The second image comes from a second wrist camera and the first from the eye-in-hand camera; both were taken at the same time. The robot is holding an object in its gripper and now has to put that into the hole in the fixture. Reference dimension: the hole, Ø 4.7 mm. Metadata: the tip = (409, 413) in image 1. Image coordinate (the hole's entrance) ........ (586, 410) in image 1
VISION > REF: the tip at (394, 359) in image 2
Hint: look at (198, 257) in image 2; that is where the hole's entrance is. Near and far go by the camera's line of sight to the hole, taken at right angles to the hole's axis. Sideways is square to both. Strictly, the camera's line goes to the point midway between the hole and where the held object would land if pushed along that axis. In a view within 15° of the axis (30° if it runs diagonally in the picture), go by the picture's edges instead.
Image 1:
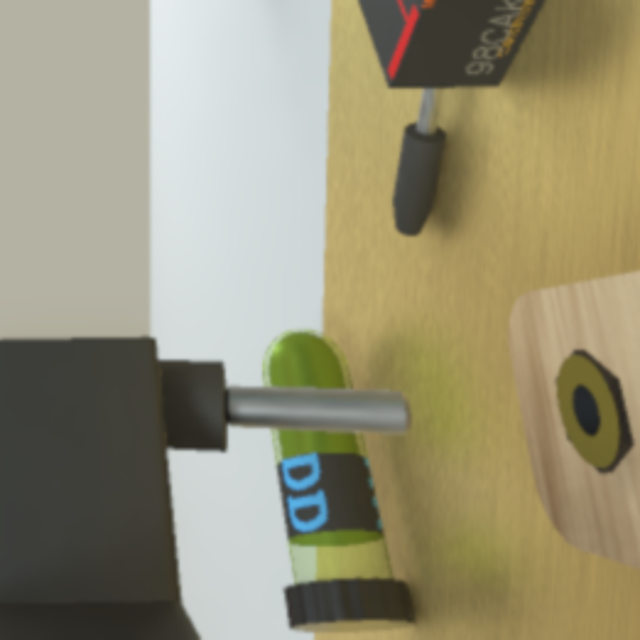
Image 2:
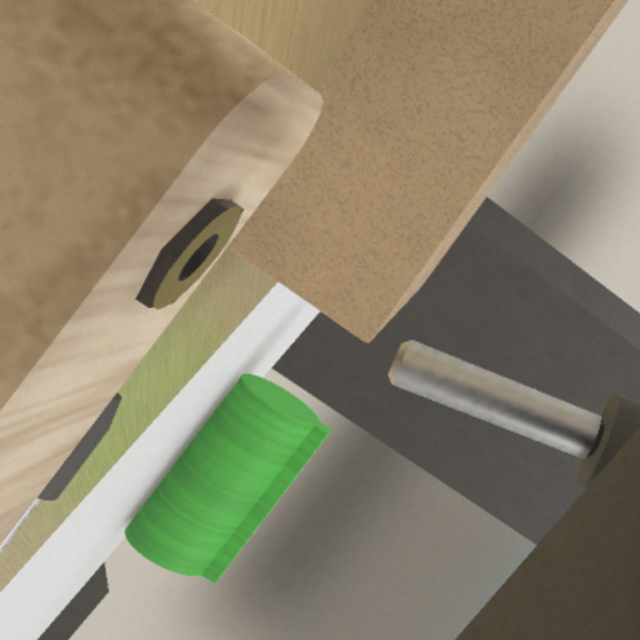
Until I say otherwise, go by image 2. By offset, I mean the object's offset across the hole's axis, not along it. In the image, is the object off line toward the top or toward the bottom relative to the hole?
Toward the top
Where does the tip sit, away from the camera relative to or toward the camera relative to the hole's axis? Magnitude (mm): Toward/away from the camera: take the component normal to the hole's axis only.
Toward, 0.5 mm
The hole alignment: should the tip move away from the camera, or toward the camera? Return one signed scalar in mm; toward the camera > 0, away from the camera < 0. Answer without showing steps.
-0.5
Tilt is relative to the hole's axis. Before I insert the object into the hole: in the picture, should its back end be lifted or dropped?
Dropped
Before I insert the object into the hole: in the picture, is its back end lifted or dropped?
Lifted
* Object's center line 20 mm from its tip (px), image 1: (205, 405)
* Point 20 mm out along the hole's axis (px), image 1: (378, 413)
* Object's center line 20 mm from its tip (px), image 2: (619, 448)
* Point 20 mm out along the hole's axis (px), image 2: (417, 407)
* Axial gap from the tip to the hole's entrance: 16.2 mm
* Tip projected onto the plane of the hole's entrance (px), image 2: (215, 234)
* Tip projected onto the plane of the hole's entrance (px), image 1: (574, 410)
